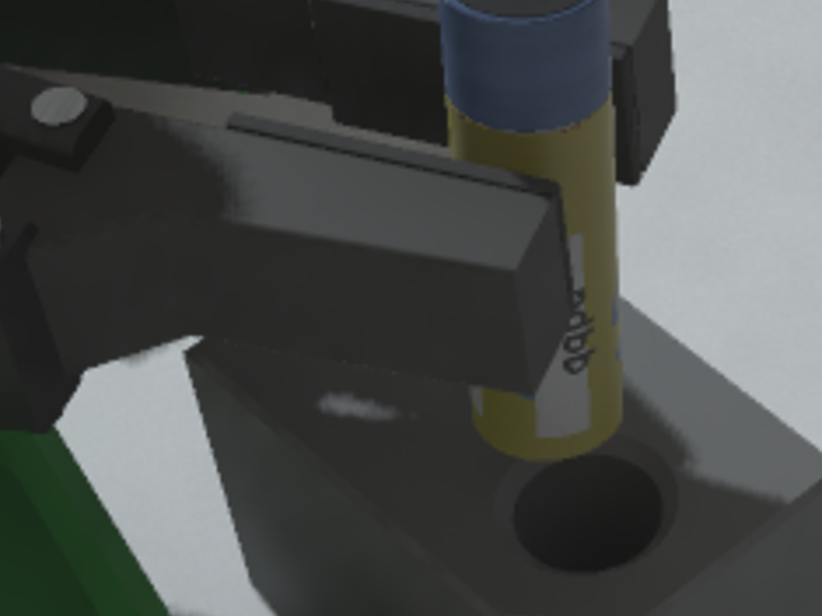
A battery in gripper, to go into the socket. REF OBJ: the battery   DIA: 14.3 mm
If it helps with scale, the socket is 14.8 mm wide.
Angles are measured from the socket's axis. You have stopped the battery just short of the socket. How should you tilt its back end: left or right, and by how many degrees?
Left, 4°

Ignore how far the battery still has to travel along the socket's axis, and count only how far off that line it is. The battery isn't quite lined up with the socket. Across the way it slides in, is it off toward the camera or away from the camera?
away

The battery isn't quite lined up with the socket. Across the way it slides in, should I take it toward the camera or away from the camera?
toward

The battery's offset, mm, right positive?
-2.4 mm

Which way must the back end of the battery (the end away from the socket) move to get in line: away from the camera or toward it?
Toward it

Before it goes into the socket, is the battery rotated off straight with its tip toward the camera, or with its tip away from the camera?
It's rotated with its tip toward the camera.
